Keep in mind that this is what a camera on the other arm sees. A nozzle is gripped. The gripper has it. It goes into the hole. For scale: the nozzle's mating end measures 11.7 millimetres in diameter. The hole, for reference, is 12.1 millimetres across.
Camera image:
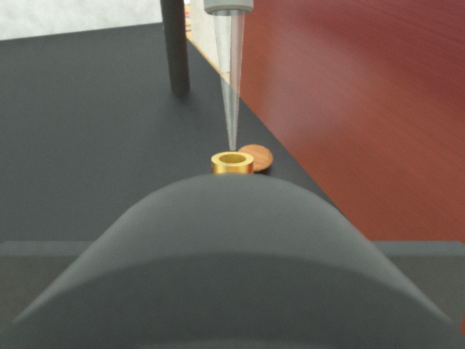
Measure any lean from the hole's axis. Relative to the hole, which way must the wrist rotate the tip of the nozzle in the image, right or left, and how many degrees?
Left, 2 degrees
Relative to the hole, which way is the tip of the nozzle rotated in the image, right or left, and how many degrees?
Right, 2 degrees
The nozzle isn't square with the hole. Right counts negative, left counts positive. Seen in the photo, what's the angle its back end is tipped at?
2°
